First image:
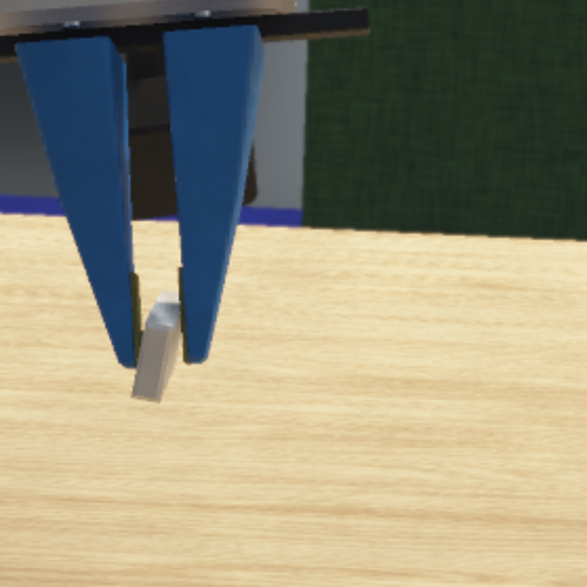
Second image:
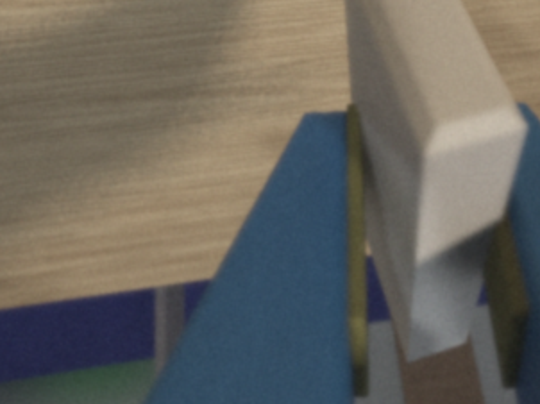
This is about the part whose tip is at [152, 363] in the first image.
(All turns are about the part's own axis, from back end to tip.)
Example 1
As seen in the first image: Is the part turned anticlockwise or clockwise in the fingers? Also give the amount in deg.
16° clockwise
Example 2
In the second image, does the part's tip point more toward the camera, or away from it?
away
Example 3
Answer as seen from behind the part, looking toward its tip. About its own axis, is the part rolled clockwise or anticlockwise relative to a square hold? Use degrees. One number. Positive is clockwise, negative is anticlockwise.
-16
